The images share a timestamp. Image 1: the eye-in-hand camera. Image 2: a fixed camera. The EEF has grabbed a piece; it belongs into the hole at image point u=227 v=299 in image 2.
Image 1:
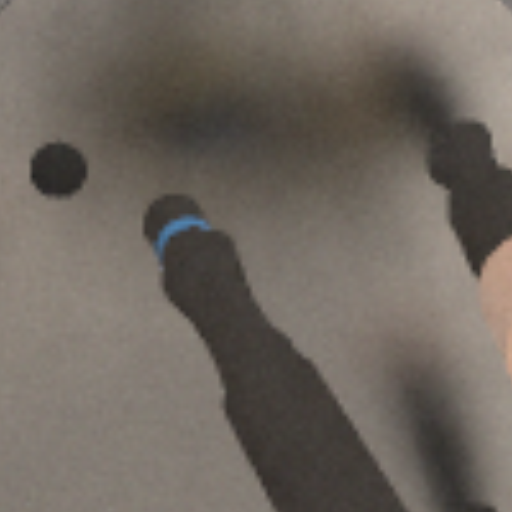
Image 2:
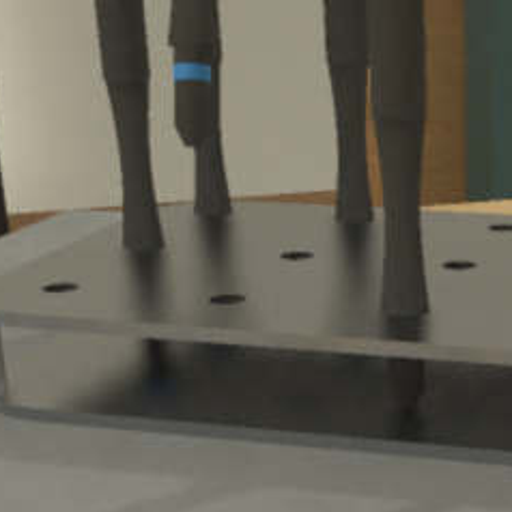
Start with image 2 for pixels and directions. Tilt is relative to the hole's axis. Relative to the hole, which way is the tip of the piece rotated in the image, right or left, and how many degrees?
Left, 4 degrees
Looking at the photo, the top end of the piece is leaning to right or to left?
right
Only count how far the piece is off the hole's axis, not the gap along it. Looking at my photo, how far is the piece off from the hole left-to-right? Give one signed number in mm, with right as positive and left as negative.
-3.3 mm
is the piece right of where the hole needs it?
no
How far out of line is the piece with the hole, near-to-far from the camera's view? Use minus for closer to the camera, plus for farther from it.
+11.1 mm
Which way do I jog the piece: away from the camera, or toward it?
toward
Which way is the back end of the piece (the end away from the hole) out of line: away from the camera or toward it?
Away from the camera
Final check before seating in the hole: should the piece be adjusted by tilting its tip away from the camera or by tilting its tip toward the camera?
It should be adjusted by tilting its tip 14° away from the camera.
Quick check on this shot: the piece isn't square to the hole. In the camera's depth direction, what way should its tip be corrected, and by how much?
Away from the camera, 14°
